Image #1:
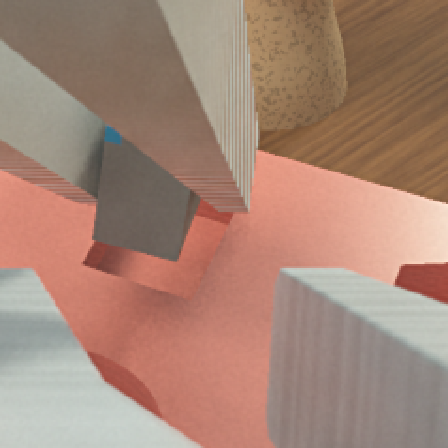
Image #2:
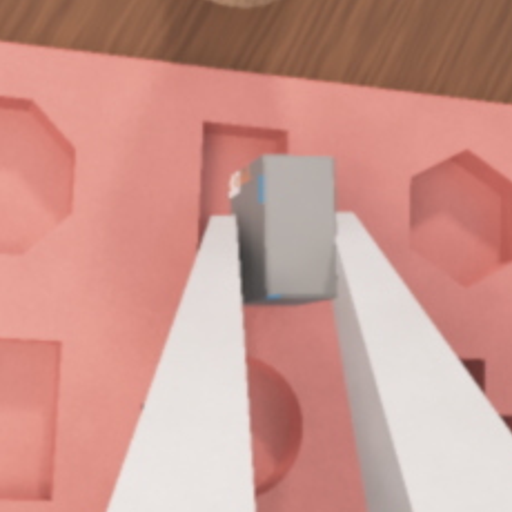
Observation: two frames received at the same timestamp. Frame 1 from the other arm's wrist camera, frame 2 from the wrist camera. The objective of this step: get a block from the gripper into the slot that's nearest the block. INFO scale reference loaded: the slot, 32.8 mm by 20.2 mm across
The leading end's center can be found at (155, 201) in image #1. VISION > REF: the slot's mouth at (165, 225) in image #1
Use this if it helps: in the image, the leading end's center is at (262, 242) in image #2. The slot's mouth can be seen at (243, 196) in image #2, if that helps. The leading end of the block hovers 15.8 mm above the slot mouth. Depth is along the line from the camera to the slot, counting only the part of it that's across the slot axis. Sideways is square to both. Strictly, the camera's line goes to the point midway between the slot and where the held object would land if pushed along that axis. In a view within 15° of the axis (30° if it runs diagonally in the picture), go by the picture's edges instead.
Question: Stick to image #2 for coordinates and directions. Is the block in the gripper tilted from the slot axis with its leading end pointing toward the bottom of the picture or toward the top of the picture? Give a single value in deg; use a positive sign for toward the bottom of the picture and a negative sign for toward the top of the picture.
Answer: -1.1

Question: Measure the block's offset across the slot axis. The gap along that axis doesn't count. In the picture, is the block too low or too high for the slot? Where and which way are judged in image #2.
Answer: It's too low in the picture.

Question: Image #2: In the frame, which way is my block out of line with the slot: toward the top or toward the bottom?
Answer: bottom

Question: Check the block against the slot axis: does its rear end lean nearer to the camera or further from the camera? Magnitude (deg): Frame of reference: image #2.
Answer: Nearer, 0.7 deg

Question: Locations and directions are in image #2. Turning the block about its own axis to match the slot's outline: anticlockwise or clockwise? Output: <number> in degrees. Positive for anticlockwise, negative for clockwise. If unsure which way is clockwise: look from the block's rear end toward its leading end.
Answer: -4.1

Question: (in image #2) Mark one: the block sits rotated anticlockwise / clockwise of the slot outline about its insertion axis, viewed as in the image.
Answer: anticlockwise

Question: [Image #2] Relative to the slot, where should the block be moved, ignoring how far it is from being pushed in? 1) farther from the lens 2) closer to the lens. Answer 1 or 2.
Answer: 1
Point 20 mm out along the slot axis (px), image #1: (181, 140)
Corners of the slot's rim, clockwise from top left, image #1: (142, 158), (245, 188), (191, 300), (81, 264)
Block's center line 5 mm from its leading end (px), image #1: (158, 179)
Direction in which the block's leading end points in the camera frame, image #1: [0.02, 0.71, 0.70]
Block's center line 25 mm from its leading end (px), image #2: (301, 226)
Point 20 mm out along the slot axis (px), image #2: (270, 178)
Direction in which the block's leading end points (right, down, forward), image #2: [-0.25, 0.10, 0.96]
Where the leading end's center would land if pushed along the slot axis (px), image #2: (242, 252)
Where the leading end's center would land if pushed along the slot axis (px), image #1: (143, 269)

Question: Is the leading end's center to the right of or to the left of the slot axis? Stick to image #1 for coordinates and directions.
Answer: Left

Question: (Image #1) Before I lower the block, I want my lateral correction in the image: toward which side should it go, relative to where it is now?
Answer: The right.
